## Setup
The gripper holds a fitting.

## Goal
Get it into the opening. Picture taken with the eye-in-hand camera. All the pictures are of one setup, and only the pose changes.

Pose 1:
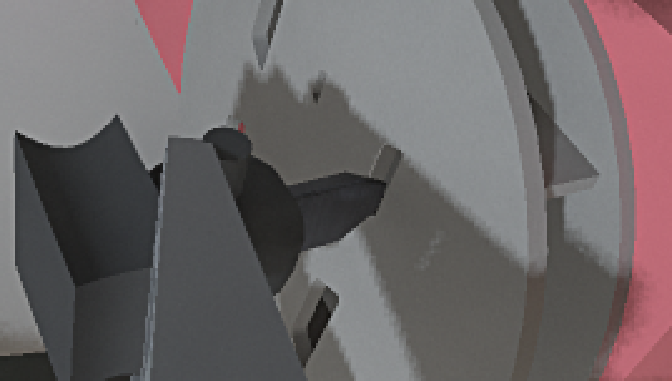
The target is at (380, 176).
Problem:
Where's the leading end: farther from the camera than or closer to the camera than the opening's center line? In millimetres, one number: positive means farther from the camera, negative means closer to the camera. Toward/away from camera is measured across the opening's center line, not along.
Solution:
-0.9
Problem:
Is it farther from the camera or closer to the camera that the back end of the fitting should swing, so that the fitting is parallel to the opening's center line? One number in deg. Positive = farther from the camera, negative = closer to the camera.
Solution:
0.7
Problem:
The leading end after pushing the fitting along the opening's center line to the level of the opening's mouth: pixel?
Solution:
(385, 192)
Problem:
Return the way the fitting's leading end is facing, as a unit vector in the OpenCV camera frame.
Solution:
[0.89, -0.11, 0.45]

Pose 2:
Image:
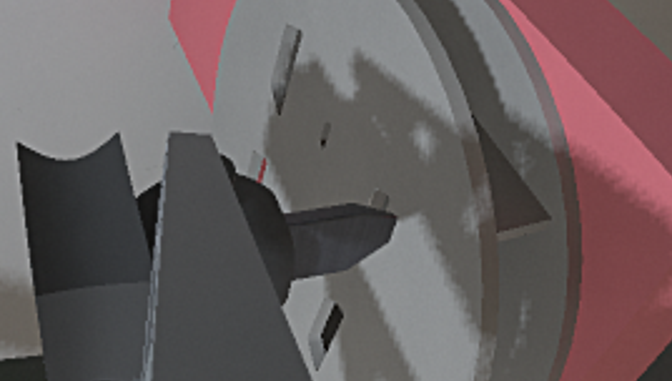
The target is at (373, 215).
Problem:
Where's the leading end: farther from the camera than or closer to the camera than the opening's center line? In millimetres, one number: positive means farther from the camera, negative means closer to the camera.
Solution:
-31.4
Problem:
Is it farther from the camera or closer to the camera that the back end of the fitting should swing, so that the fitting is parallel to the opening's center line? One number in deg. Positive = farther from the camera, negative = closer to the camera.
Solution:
-5.8
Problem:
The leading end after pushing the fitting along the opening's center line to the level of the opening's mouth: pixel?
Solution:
(459, 211)
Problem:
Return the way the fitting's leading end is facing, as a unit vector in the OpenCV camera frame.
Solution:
[0.96, -0.07, 0.28]

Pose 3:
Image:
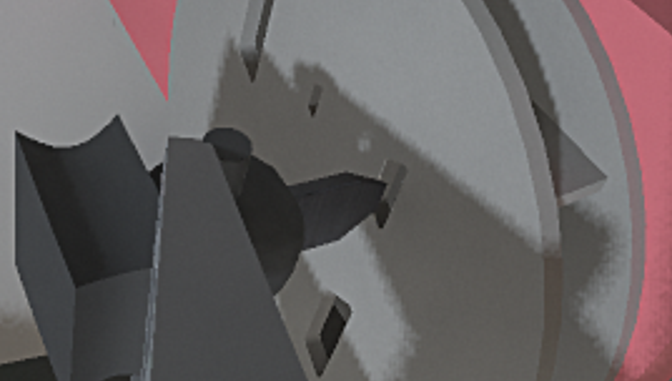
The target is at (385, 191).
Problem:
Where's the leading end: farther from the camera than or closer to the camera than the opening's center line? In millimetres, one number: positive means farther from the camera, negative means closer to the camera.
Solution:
0.0
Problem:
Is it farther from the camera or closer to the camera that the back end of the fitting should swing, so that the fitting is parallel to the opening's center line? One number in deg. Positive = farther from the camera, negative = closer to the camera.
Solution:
0.0
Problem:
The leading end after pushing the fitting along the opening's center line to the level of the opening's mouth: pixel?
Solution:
(385, 191)
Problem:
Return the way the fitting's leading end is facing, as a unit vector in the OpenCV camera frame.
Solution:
[0.89, -0.11, 0.45]

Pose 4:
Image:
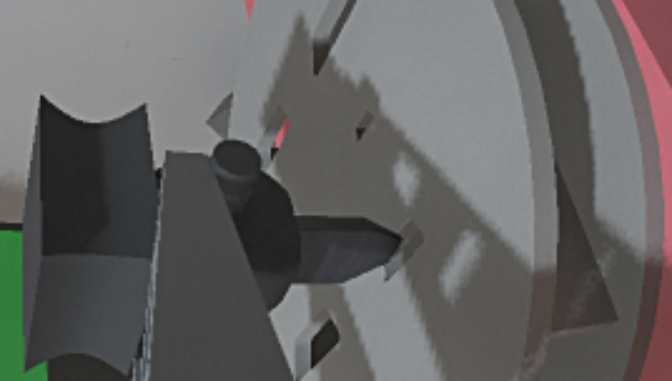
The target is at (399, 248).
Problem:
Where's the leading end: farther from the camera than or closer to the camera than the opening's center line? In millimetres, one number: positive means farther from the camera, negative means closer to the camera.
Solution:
1.5
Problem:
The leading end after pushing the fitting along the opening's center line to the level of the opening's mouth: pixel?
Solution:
(395, 246)
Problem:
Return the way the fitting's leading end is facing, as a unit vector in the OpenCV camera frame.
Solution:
[0.95, 0.11, 0.29]

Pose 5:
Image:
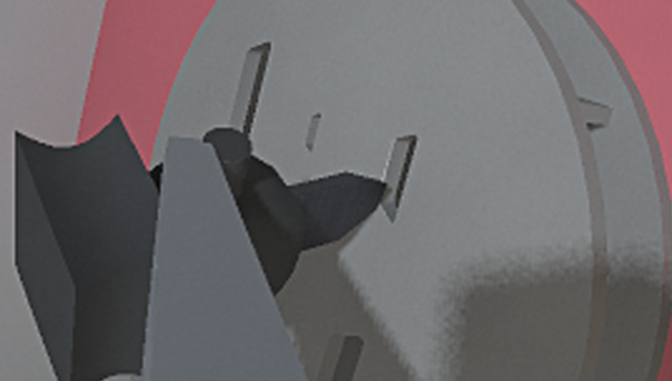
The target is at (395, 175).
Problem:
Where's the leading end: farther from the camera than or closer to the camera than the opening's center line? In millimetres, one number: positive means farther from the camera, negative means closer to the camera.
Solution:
2.7
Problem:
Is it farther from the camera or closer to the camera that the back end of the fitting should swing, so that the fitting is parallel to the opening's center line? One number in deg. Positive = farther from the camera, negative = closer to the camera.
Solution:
-6.9
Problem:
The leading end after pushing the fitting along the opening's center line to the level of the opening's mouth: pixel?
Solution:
(383, 193)
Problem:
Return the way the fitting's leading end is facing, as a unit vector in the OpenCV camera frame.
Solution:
[0.89, -0.11, 0.45]

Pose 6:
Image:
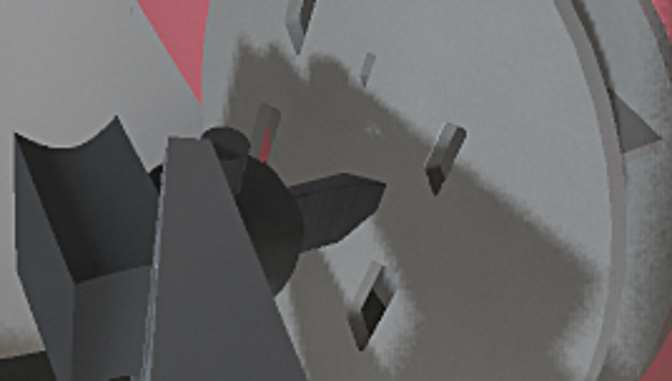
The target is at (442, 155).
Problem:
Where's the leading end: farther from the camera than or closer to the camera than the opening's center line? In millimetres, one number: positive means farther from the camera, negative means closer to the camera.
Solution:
5.6
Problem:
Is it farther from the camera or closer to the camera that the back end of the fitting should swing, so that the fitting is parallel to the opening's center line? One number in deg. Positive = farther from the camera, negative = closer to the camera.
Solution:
-1.1
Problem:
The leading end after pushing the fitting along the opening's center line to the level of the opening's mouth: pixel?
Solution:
(428, 180)
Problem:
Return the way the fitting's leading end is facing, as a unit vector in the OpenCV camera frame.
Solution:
[0.89, -0.11, 0.45]

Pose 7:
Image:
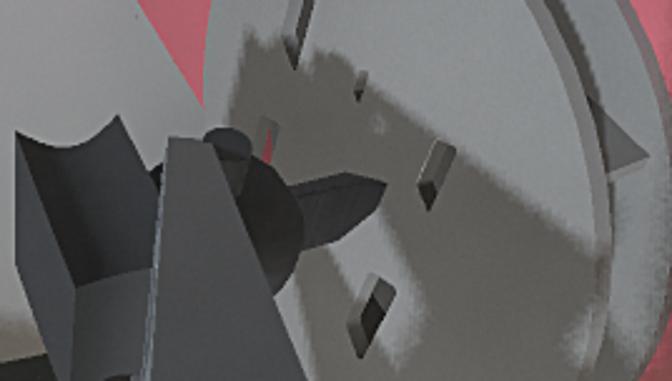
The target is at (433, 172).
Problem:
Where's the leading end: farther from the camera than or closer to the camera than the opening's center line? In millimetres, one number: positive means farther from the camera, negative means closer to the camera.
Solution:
1.6
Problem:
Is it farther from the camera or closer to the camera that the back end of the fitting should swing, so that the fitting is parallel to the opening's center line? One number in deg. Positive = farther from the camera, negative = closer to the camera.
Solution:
0.0
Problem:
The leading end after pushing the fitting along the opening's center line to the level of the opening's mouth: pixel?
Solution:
(429, 178)
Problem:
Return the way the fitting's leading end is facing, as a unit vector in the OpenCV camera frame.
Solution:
[0.89, -0.11, 0.45]

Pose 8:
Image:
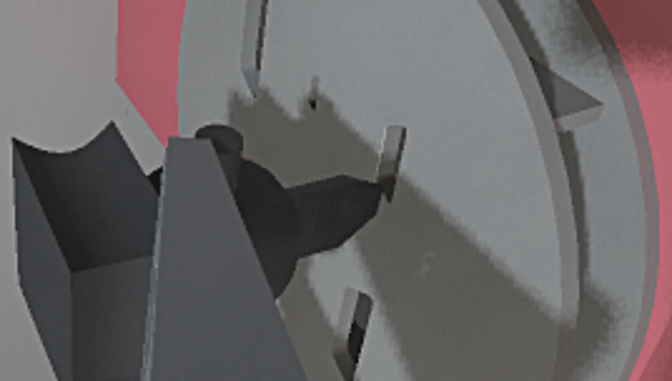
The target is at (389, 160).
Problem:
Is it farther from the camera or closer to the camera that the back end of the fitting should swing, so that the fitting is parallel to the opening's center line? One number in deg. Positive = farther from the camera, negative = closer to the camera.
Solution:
0.0
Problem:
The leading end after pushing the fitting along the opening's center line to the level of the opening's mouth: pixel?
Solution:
(392, 193)
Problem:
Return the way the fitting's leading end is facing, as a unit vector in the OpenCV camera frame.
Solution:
[0.89, -0.11, 0.45]
